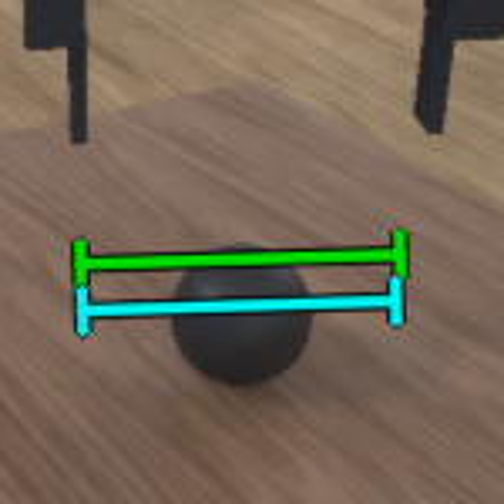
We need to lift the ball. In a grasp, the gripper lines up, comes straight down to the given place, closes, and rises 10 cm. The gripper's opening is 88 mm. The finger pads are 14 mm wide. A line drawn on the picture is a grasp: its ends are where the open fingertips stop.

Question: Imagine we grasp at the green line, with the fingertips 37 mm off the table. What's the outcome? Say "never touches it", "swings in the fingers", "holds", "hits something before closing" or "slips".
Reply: slips
